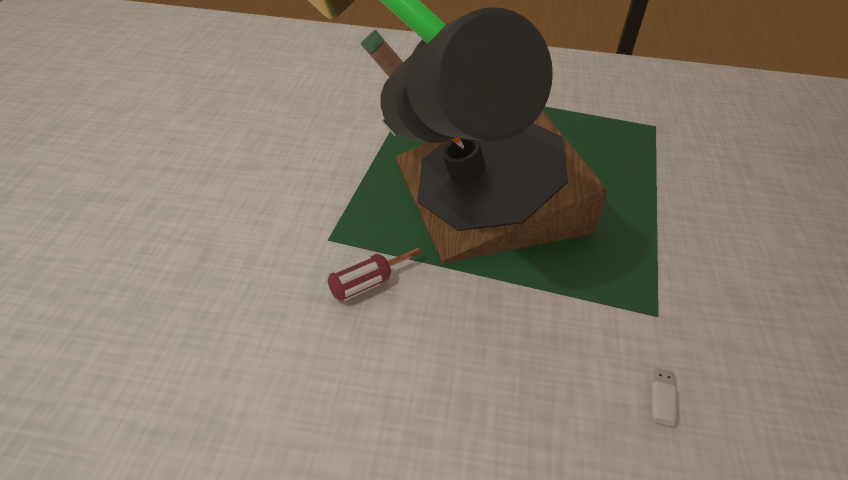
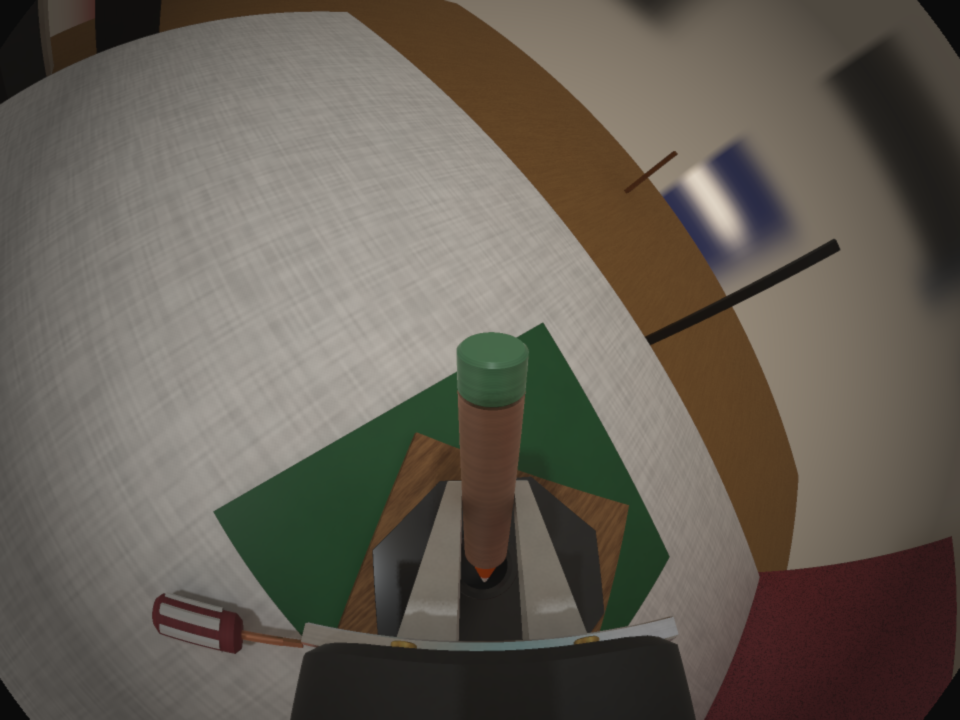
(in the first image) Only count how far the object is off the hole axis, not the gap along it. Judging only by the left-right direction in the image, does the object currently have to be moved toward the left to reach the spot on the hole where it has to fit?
Yes
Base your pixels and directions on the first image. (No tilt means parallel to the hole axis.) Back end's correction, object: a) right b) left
a
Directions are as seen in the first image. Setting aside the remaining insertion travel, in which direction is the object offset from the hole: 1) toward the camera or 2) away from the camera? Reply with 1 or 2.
1
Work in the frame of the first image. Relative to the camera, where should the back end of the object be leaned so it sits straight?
Toward the camera
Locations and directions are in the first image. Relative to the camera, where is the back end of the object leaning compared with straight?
Away from the camera
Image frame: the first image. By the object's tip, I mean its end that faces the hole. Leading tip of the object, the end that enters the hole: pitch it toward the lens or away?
Away
